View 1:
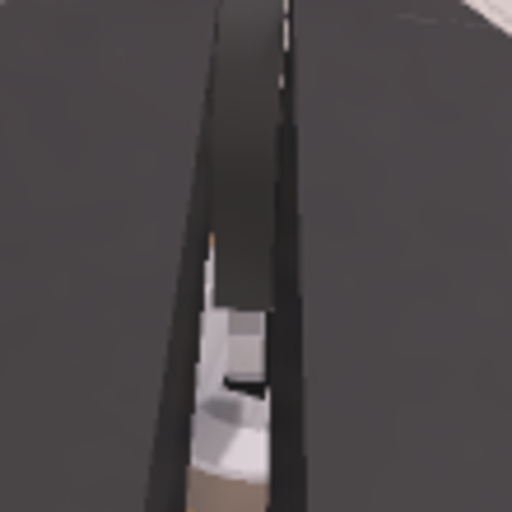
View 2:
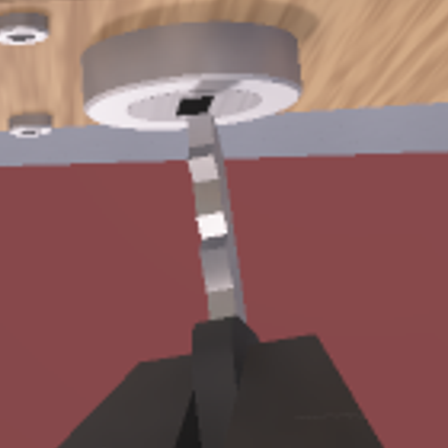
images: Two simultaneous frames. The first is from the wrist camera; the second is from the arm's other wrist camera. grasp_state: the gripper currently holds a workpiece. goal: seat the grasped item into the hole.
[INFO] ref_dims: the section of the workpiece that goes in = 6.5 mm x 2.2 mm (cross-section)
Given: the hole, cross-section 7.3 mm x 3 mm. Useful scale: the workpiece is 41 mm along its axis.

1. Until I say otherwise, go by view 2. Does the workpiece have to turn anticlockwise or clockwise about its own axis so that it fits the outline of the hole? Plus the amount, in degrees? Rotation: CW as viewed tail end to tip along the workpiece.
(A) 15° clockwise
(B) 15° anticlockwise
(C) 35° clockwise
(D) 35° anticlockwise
A
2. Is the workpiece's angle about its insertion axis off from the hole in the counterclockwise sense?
Yes.
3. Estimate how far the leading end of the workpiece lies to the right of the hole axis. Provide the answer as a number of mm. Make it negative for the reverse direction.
0.5
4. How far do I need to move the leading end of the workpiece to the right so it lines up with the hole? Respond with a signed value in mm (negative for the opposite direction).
-0.5
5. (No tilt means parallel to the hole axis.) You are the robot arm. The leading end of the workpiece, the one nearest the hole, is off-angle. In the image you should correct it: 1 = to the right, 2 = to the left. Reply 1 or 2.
1
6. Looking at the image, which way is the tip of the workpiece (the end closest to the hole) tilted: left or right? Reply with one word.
left
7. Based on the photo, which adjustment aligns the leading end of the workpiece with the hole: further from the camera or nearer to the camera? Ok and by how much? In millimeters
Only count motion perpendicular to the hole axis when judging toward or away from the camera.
2.8 mm further
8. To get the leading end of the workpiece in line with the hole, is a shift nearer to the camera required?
No
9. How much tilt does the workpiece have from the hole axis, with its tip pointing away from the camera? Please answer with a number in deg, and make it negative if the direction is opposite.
6
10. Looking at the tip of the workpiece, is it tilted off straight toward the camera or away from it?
Away
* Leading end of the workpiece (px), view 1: (245, 368)
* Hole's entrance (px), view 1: (258, 353)
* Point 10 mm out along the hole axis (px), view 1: (272, 257)
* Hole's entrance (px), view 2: (194, 105)
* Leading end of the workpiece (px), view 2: (200, 117)
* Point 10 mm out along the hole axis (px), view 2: (202, 214)
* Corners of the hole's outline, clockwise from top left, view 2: (180, 97), (214, 95), (207, 113), (175, 115)
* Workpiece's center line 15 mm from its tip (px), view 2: (222, 282)
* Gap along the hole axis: 1.8 mm
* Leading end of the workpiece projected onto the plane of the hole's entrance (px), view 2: (198, 98)
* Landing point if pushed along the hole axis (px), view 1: (243, 384)
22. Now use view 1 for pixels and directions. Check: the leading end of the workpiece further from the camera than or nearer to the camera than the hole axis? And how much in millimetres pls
2.8 mm nearer
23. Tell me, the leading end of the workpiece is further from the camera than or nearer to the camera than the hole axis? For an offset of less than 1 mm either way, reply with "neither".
Nearer
